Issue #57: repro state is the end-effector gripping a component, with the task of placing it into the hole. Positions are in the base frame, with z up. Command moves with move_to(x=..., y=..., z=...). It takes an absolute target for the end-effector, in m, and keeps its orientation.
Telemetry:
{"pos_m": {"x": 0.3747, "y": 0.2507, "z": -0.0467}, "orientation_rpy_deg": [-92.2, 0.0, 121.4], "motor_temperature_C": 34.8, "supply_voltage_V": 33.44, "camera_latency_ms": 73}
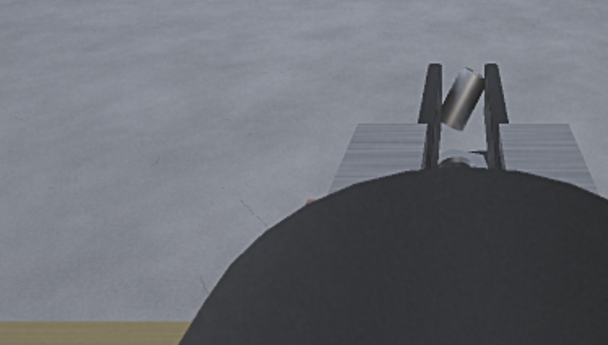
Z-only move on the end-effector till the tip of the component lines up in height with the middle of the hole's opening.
move_to(x=0.3747, y=0.2507, z=-0.0603)
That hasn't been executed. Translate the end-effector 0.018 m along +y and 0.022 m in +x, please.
move_to(x=0.3967, y=0.2687, z=-0.0467)
